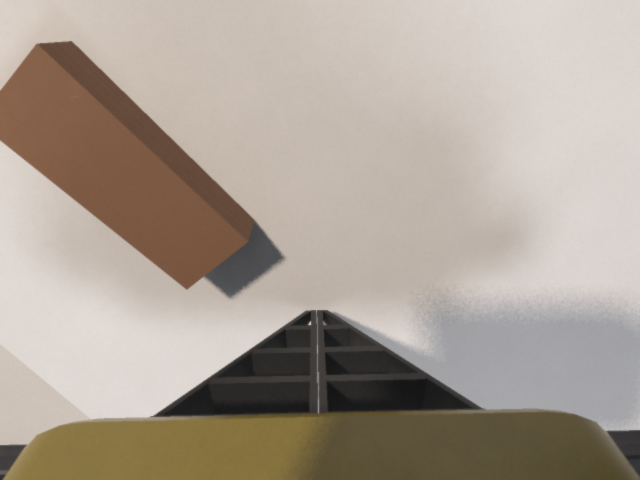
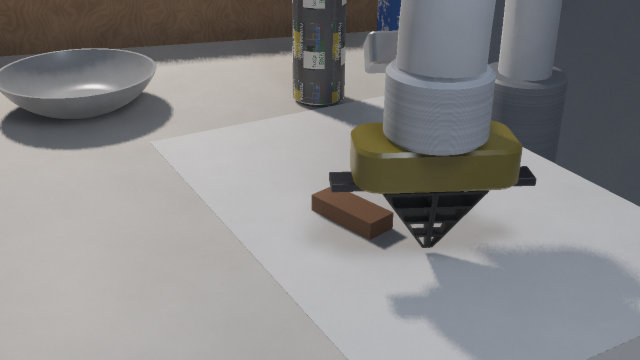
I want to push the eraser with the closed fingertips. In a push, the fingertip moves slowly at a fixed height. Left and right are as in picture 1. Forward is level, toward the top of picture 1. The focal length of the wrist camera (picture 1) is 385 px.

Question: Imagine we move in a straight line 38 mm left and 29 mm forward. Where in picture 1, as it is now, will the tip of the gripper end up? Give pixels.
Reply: (185, 238)

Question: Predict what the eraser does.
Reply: It slides, and turns clockwise by about 15° (seen from above).

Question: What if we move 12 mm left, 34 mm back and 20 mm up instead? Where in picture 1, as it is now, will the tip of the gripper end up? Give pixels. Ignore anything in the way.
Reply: (279, 438)

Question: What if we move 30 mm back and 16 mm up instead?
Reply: (317, 419)

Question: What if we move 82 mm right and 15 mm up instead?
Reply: (596, 344)

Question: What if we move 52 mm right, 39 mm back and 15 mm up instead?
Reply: (468, 431)
